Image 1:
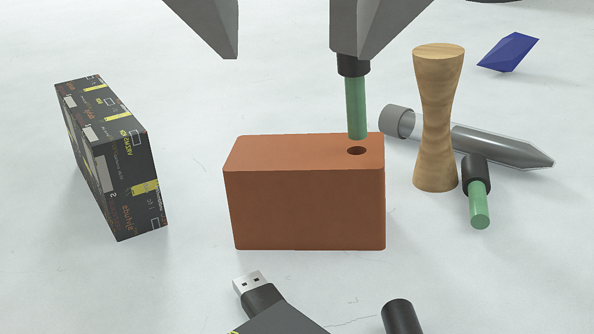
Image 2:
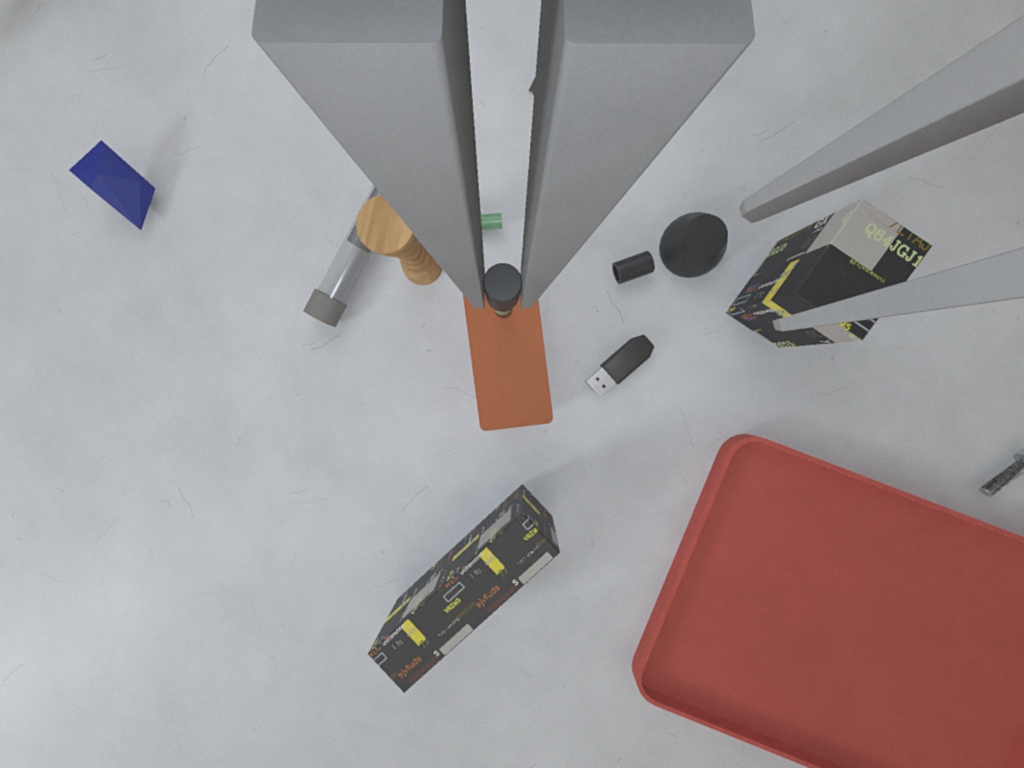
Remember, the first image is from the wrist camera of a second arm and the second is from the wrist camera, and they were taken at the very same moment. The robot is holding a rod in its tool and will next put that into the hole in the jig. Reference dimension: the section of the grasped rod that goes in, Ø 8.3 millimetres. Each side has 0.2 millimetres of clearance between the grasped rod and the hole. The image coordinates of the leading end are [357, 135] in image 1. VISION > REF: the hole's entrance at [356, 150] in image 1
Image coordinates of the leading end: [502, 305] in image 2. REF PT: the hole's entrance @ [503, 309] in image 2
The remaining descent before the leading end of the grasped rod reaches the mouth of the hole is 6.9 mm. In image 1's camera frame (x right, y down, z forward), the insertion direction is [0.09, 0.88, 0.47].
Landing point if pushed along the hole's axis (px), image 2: [503, 308]
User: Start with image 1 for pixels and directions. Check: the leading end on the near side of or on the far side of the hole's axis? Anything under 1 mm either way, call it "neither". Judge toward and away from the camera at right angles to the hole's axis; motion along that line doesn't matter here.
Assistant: neither
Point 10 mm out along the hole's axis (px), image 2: [502, 306]
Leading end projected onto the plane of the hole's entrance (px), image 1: [358, 150]
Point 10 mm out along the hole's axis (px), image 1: [355, 129]
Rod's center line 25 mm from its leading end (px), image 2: [502, 296]
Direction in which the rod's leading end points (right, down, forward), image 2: [0.00, -0.04, 1.00]
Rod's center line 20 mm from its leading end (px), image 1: [355, 92]
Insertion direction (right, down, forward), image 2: [0.04, -0.04, 1.00]
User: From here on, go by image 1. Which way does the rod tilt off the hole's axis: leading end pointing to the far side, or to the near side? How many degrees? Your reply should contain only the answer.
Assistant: 2° to the far side
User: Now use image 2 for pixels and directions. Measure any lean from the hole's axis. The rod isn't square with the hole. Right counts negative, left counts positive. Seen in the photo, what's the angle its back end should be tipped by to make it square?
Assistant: 3°
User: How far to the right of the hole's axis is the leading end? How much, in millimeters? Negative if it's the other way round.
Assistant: -0.2
